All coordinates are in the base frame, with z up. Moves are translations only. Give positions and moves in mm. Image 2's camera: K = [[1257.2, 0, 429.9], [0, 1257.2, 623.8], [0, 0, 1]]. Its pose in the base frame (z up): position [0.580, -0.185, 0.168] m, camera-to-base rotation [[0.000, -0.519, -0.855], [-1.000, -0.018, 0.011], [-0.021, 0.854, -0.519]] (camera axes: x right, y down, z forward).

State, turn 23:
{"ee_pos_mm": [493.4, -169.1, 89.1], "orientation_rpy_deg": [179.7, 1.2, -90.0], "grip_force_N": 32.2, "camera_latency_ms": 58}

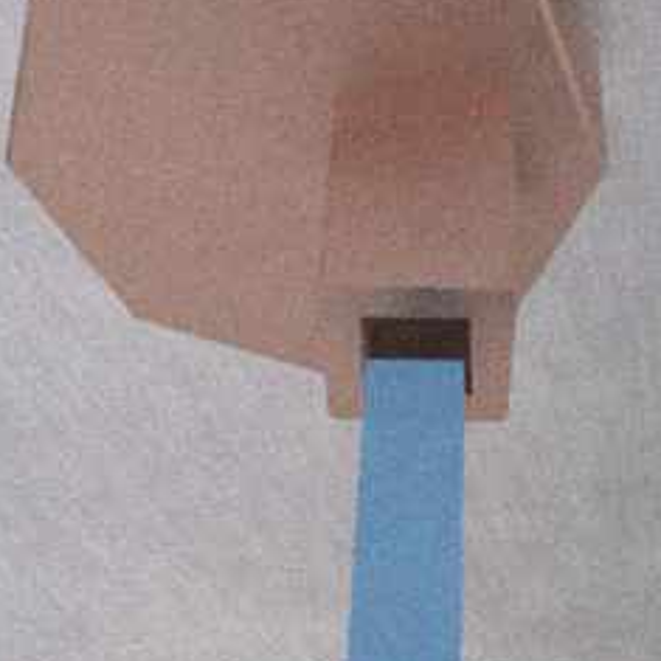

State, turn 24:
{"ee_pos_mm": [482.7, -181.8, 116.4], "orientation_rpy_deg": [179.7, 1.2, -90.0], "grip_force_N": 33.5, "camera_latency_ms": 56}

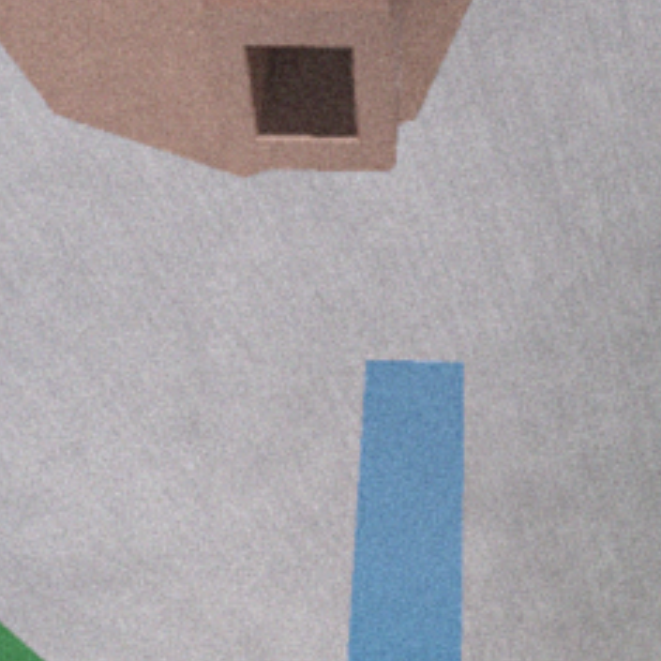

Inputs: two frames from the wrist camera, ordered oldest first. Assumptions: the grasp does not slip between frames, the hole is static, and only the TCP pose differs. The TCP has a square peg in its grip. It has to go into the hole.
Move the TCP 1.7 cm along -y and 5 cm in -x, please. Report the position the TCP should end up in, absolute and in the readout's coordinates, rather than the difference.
[432.7, -198.8, 116.4]

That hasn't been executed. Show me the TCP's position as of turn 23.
[493.4, -169.1, 89.1]
